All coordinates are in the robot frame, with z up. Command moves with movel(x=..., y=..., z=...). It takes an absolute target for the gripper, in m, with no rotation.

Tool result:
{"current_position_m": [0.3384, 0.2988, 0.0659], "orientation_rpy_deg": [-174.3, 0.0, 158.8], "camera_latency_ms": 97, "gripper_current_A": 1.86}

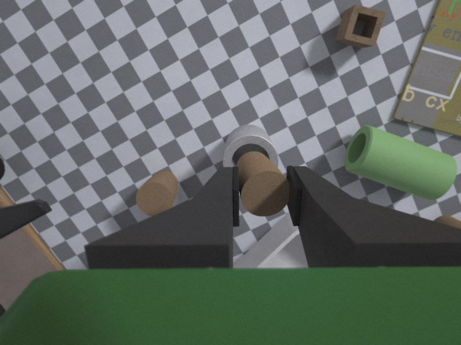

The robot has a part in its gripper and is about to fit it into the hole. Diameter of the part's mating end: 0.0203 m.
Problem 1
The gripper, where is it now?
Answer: [0.3384, 0.2988, 0.0659]
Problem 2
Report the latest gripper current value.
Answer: 1.86 A
